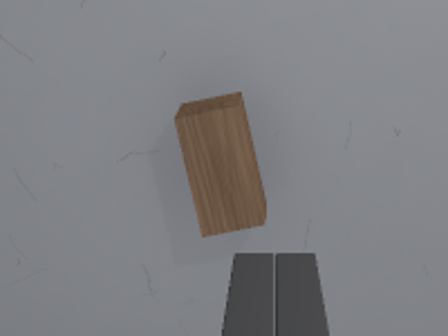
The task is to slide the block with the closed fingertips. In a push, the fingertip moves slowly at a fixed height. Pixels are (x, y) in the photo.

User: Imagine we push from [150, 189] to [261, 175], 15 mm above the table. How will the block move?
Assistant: It slides, and turns counterclockwise by about 55° (seen from above).
